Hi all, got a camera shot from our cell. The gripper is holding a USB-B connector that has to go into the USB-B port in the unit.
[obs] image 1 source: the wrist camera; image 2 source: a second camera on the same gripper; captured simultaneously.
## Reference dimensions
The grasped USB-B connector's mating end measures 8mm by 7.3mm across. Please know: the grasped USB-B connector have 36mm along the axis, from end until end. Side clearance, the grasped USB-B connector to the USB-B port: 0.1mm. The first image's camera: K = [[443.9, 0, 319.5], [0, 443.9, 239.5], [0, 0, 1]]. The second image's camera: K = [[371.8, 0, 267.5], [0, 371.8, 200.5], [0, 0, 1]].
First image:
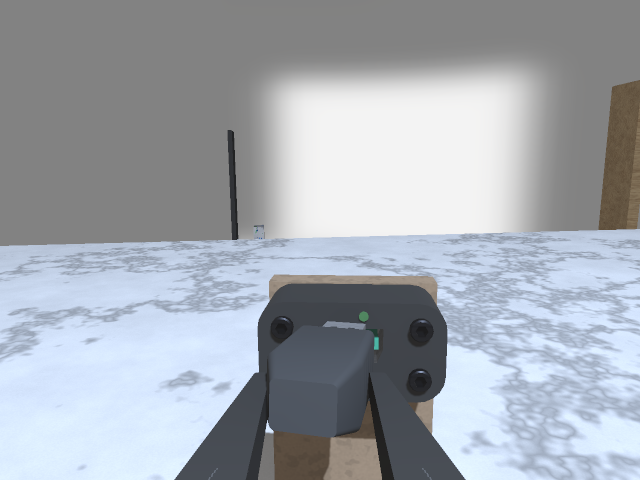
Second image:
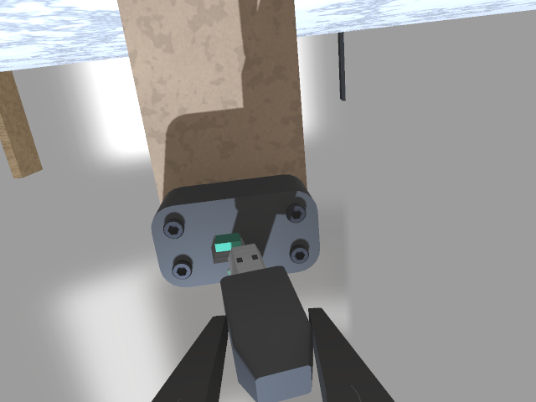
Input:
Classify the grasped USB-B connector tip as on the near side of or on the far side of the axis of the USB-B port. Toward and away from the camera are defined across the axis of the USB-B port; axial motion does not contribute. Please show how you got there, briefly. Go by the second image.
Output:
The second image: tip at [244, 257], USB-B port at [228, 248]
The first image: tip at [346, 339], USB-B port at [363, 345]
Let g be the gap along the axis, d the offset away from the second image's camera, and s the offset to the right in the second image
s ≈ 3.8 mm
In the second image it looks 2.2 mm out along the axis: 0.44 g + 0.9 d - 0.04 s = 2.2
In the first image it looks -1.3 mm out along the axis: 0.39 g - 0.91 d - 0.14 s = -1.3
Solving: g = 1.9 mm, d = 1.7 mm
So: Far side

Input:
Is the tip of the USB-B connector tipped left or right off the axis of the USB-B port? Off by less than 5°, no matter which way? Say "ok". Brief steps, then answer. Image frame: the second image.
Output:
Tip at [244, 257]
30 mm back along its center line: [274, 355]
If it were straight, that would be at [249, 341]
The difference has a component of 25.7 px right
At about 5.84 px/mm, that's 25.7 / 5.84 = 4.4 mm
Its tail end leans asin(4.4 / 30) = 8° that way, so its tip points left
So: Left

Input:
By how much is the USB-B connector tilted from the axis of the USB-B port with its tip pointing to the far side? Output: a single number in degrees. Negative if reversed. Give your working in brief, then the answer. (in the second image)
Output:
If it were straight, the USB-B connector would be seen about 28° from end-on
It's seen about 36° from end-on
Its tail end leans 36 - 28 = 8° to the far side, so its tip points to the near side
So: -8

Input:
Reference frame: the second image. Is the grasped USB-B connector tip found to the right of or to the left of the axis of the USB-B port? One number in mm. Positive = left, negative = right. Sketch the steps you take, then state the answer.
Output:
Tip at [244, 257], USB-B port at [228, 248]
Gap along the axis ≈ 2.0 mm
Pushed straight in, it lands at [244, 253]
Its miss has a component of 15.6 px right
Scale that way ≈ 4.05 px/mm
Offset = 15.6 / 4.05 = 3.9 mm
So: -3.9

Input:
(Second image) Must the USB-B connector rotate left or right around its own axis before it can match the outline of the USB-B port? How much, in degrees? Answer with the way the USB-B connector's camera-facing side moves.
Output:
1° left
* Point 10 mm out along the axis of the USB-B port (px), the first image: [364, 366]
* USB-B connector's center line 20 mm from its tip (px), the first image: [327, 369]
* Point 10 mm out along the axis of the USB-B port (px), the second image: [227, 268]
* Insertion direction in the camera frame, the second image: [-0.09, -0.33, 0.94]
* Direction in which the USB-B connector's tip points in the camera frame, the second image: [-0.23, -0.44, 0.87]
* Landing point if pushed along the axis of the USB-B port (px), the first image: [346, 336]
